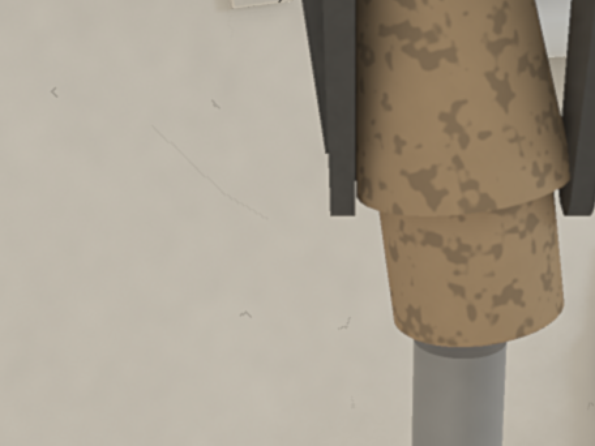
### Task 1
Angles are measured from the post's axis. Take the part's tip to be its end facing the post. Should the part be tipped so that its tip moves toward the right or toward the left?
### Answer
Its tip should move toward the left.

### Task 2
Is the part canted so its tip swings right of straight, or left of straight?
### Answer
Right

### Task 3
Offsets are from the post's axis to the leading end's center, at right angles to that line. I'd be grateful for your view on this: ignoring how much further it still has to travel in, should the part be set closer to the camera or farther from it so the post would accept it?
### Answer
farther

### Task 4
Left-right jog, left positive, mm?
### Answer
2.2 mm

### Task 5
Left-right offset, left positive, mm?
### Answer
-2.2 mm
